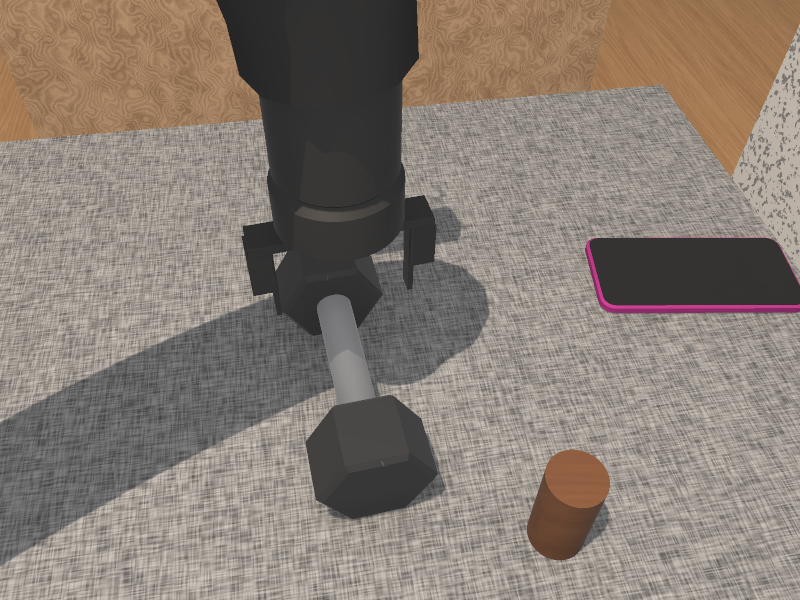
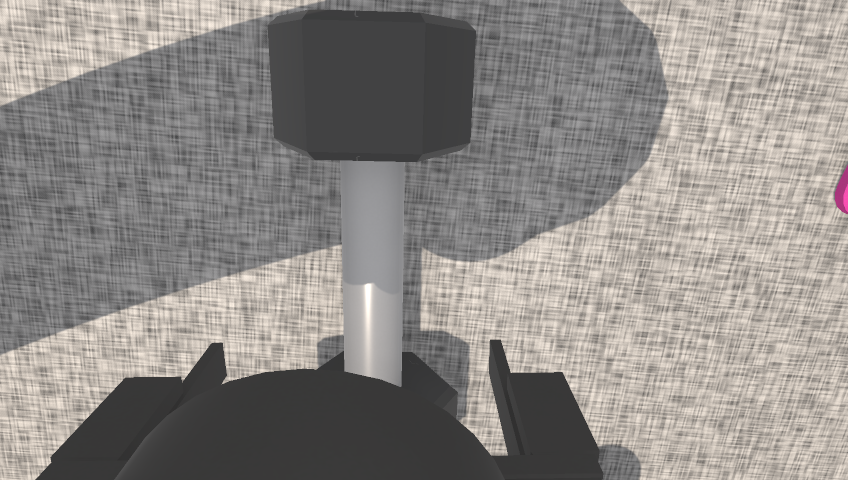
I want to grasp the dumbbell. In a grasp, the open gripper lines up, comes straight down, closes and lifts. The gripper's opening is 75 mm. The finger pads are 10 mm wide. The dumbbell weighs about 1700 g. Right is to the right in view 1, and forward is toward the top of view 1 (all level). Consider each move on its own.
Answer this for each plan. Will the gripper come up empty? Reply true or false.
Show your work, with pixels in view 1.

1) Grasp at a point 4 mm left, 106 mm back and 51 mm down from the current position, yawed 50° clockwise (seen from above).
Open fingertips: (279, 468) and (387, 541)
Their height above the table: 44 mm
Way in: clear.
Between the pads: nothing. They close 2 mm to the side of it.
Answer: true

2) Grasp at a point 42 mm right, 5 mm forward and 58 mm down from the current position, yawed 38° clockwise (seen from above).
Open fingertips: (360, 332) and (466, 368)
Their height above the table: 38 mm
Way in: a finger hits the dumbbell at (353, 334).
Answer: true
